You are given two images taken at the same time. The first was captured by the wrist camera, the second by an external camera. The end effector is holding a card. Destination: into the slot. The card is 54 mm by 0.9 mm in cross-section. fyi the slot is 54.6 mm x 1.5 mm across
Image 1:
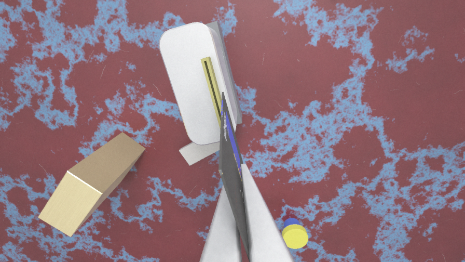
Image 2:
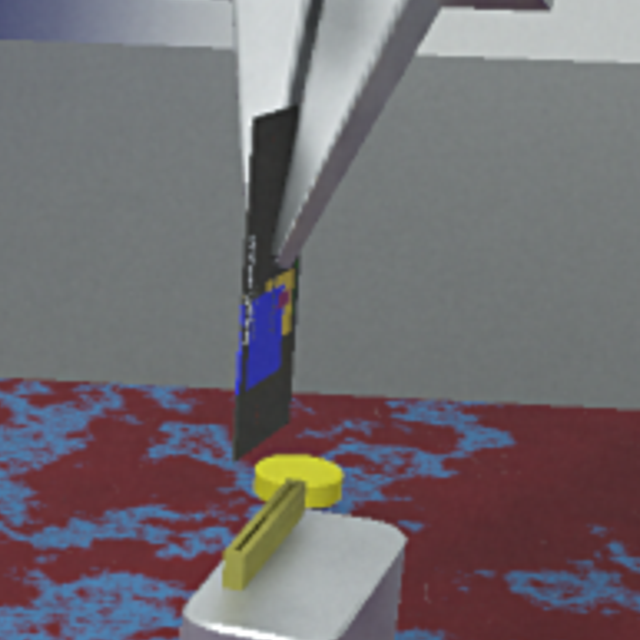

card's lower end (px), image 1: [233, 129]
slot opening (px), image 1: [215, 100]
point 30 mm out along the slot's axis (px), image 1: [210, 111]
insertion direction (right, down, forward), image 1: [0.06, -0.34, 0.94]
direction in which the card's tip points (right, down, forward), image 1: [-0.02, -0.42, 0.91]
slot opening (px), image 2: [267, 515]
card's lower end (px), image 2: [261, 442]
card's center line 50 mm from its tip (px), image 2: [273, 251]
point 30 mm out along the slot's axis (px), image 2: [277, 403]
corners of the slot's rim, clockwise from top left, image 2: [292, 482], [297, 483], [240, 550], [234, 549]
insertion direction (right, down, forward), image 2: [-0.02, 0.92, 0.38]
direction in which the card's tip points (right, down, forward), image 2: [-0.01, 0.96, 0.27]
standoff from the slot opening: 12.1 mm
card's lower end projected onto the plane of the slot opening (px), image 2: [257, 485]
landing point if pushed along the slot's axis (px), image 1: [234, 124]

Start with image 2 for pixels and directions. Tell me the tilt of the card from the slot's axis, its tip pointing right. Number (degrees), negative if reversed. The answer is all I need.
+1

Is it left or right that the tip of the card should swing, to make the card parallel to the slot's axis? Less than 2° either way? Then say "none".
none

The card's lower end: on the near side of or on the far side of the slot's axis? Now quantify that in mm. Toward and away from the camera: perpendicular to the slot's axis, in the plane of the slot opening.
far side, 21.2 mm

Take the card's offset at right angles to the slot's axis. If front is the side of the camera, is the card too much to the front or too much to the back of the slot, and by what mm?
Too much to the back, 21.2 mm.

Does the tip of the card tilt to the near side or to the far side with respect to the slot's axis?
near side

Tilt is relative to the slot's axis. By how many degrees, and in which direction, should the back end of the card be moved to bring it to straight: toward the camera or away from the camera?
7°, toward the camera

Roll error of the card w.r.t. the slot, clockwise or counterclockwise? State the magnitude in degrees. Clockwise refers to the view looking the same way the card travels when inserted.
0°

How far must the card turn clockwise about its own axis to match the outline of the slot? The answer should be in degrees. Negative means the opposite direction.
0

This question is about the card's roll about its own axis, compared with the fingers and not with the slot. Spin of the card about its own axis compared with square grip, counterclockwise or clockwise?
counterclockwise
